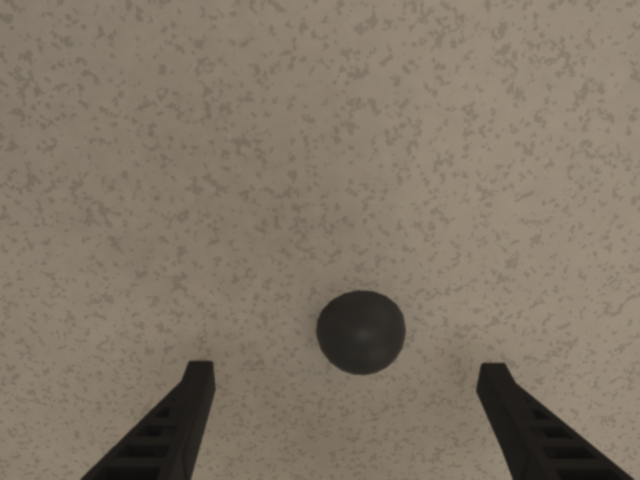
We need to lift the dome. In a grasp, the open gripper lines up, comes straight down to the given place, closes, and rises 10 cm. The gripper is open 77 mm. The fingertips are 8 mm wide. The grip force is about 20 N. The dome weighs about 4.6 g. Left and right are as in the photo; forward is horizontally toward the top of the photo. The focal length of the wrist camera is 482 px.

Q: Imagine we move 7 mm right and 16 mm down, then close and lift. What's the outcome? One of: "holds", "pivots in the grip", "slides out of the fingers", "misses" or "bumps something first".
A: slides out of the fingers

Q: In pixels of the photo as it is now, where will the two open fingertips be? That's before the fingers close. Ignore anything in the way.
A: [244, 342] and [482, 344]

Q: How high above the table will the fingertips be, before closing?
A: 11 mm

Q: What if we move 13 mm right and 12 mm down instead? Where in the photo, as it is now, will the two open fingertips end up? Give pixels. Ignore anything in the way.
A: [263, 349] and [507, 351]

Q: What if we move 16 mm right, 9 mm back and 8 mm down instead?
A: [273, 378] and [516, 380]
